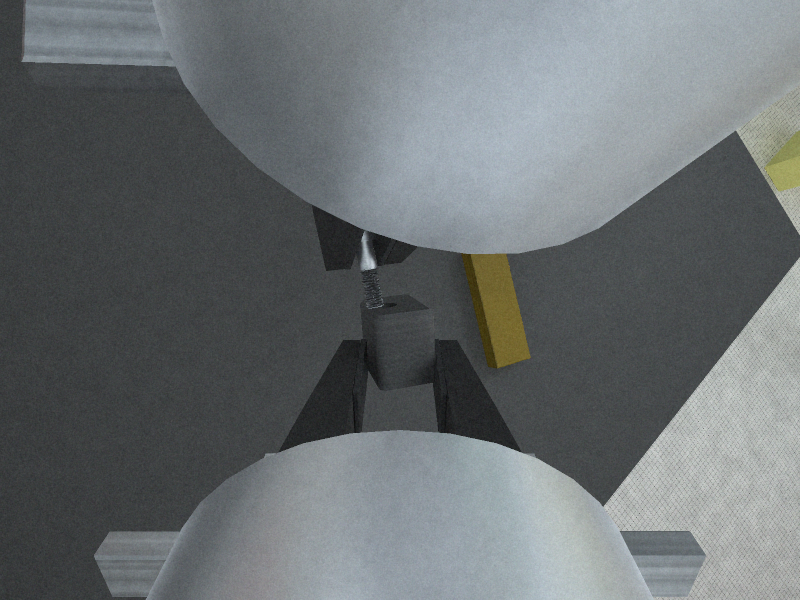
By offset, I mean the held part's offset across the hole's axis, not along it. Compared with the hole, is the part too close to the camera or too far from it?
Too close

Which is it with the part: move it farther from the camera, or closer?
Move it farther from the camera, 2 mm.

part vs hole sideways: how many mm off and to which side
4 mm, left

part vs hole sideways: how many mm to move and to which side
4 mm, right

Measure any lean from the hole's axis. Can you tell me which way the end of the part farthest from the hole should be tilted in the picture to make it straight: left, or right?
Right
